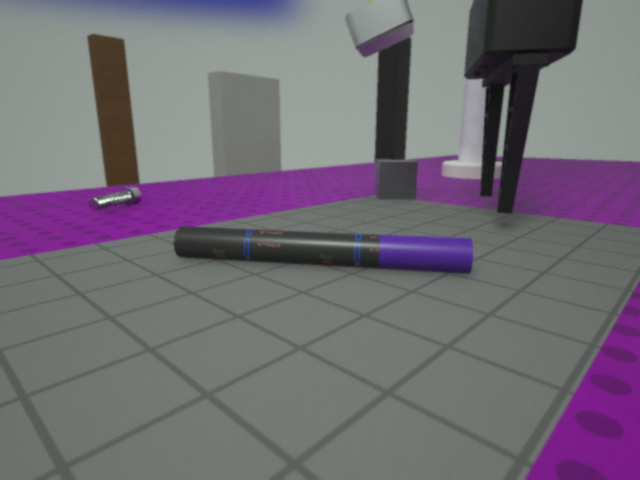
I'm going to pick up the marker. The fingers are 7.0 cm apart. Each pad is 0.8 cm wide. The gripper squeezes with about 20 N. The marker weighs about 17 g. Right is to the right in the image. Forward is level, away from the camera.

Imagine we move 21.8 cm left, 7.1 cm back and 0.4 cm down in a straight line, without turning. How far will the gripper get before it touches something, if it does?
About 16.9 cm
